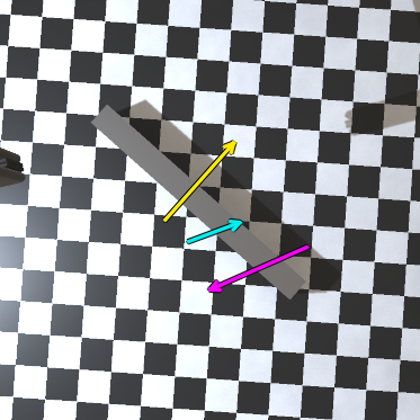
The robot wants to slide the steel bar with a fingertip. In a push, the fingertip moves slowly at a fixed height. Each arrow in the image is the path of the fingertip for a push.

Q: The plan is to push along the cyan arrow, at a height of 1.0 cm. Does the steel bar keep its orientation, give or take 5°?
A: No
